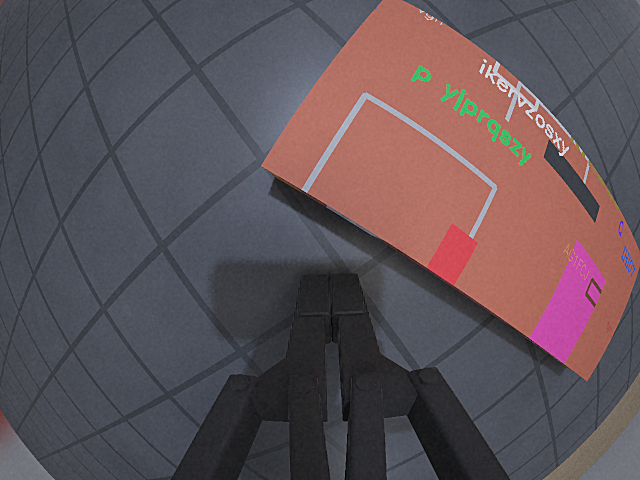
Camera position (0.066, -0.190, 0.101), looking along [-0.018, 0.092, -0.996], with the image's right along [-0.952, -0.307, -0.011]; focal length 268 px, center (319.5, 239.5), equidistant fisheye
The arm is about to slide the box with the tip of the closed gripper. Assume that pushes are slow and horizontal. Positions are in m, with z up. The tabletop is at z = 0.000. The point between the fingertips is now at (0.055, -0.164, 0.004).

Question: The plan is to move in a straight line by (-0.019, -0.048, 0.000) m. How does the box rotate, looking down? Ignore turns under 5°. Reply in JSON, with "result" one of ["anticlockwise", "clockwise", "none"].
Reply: {"result": "clockwise"}

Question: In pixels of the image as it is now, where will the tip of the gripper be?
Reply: (415, 183)
